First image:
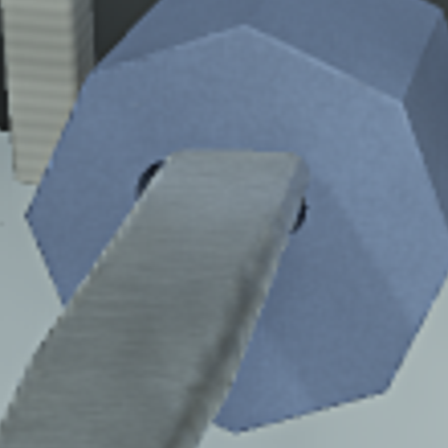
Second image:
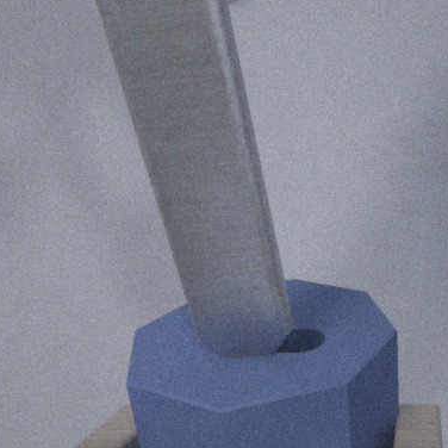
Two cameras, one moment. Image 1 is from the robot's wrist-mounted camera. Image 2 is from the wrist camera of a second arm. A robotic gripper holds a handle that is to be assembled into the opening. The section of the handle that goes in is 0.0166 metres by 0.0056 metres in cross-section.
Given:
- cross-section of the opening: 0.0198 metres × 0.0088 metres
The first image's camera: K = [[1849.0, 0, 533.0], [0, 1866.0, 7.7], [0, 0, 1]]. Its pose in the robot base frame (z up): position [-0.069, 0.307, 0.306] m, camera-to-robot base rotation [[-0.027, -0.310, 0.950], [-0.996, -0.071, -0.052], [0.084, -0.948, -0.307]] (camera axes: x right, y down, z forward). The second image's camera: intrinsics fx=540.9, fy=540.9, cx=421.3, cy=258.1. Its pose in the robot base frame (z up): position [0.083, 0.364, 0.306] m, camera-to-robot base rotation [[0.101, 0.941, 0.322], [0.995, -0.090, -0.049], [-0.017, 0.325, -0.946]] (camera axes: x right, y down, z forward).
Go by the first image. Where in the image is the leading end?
x=241, y=165
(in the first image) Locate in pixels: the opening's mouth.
x=221, y=200
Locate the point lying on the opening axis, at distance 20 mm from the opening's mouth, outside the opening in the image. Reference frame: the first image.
x=176, y=272
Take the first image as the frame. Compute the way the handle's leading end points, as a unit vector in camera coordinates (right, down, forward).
[-0.01, -0.19, 0.98]
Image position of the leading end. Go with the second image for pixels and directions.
x=251, y=350
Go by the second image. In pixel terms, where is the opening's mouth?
x=271, y=340
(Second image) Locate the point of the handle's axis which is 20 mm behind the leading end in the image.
x=225, y=248
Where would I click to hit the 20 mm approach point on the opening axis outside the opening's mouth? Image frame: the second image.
x=260, y=237
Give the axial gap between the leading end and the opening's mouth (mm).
1 mm
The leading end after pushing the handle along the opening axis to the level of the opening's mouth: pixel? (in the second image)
x=251, y=353
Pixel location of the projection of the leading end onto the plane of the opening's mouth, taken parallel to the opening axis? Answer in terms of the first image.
x=242, y=163
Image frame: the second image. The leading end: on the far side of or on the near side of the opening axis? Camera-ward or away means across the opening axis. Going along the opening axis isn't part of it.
Near side
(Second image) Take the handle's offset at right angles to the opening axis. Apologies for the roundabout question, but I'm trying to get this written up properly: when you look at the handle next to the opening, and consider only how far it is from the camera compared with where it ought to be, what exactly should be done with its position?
Move it farther from the camera
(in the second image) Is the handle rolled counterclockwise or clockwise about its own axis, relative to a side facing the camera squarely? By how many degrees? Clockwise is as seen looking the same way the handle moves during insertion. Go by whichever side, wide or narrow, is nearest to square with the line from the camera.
Clockwise, 21 deg
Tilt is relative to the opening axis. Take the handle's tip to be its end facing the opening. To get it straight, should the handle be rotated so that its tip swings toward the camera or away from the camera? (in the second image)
Toward the camera
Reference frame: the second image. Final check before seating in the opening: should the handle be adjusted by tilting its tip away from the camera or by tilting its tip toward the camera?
It should be adjusted by tilting its tip 3° toward the camera.
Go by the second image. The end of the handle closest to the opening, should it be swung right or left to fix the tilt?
It should be swung left.
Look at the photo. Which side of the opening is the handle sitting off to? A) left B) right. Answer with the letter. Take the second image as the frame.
A
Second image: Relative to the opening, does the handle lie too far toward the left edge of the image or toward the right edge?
It lies too far toward the left edge.
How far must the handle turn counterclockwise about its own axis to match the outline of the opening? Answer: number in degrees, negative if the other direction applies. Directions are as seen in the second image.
-2
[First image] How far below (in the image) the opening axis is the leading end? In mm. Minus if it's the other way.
-5
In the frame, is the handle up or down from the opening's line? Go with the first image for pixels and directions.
It's up from the line in the frame.
